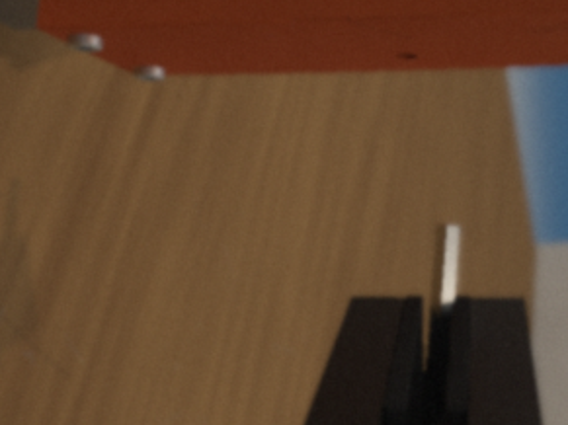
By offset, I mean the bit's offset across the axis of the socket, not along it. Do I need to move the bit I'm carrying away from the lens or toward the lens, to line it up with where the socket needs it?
I need to move it away from the lens.

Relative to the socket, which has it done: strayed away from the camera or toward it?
toward

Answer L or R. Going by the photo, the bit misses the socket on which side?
R

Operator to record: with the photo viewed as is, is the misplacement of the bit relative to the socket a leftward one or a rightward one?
Rightward

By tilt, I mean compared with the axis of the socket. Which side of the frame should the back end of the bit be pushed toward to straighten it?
Right

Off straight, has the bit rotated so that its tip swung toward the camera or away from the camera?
Away from the camera

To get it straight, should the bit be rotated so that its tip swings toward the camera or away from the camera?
Toward the camera
